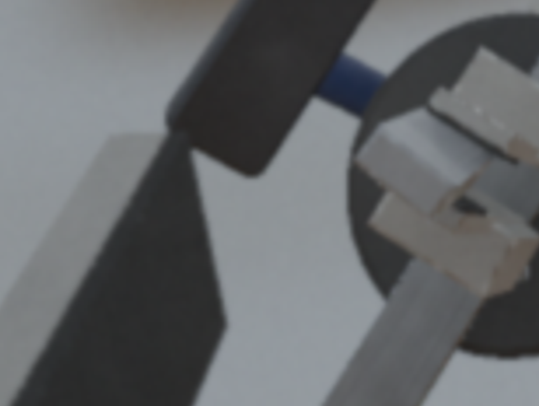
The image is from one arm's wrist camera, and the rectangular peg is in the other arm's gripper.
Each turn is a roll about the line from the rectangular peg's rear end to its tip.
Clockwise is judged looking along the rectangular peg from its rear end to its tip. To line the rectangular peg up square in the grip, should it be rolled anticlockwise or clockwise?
clockwise
